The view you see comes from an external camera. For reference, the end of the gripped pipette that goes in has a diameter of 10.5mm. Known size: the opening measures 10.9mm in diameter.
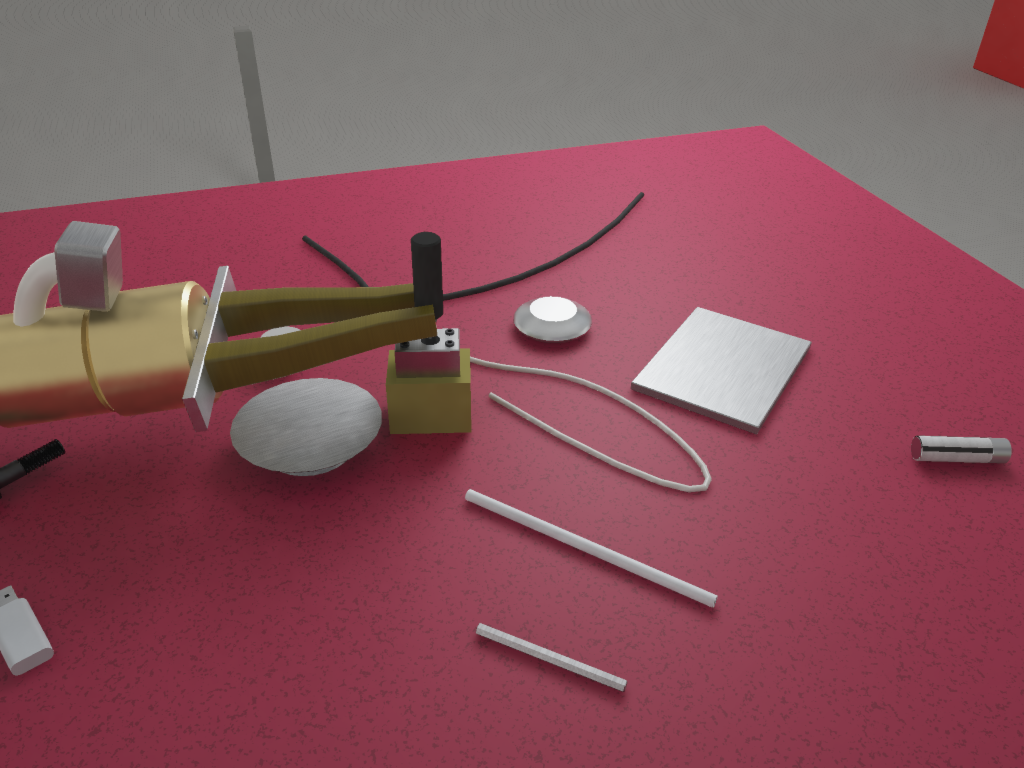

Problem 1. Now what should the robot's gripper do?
It's lined up and straight, so guide it straight in.
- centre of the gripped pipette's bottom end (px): (430, 337)
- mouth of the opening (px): (430, 339)
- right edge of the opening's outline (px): (440, 339)
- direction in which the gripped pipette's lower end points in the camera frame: [-0.02, 0.78, 0.62]
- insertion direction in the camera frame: [-0.01, 0.80, 0.60]
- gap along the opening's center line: 1 mm
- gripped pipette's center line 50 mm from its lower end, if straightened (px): (426, 258)
